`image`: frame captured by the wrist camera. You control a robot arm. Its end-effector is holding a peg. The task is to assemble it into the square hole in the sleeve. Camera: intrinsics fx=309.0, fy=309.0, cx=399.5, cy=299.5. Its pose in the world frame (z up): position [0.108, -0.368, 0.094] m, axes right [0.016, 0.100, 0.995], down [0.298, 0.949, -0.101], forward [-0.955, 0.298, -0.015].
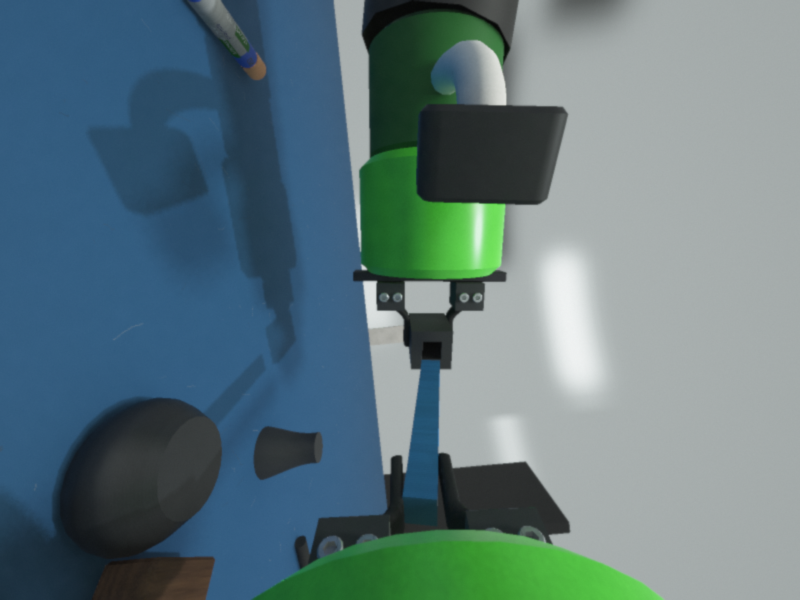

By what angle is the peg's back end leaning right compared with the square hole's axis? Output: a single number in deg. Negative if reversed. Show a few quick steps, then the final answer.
Tip at (430, 368)
50 mm back along its center line: (426, 433)
If it were straight, that would be at (445, 433)
The difference has a component of 19.3 px left
At about 2.68 px/mm, that's 19.3 / 2.68 = 7.2 mm
Its back end leans asin(7.2 / 50) = 8° that way, so its tip points right
Answer: -8
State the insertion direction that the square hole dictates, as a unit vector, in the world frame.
[-1.00, 0.03, 0.00]
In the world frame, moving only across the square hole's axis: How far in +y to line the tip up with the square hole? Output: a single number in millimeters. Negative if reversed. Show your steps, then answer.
Move right ≈ 2.8 mm, along [-0.01, -0.15, 0.99]
Move away from the camera ≈ -3.0 mm, along [0.03, 0.99, 0.15]
y: 2.8 × -0.15 + -3.0 × 0.99 = -3.4 mm
Answer: -3.4
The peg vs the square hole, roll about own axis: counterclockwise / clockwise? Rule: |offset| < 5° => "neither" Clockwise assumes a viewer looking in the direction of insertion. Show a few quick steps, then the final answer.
Across its tip, its midline runs from (421, 368) to (439, 368)
Matched to the square hole, that would run from (421, 367) to (439, 369)
So it's rolled about 2° counterclockwise
Answer: neither
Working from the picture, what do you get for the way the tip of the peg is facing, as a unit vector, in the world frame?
[-0.99, 0.04, 0.14]
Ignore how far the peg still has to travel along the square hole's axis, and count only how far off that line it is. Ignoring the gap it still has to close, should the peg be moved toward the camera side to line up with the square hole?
Yes
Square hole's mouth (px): (431, 350)
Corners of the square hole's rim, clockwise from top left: (422, 342), (441, 342), (440, 359), (422, 359)
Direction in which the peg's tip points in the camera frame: [0.13, -0.27, 0.95]
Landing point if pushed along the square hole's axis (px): (428, 356)
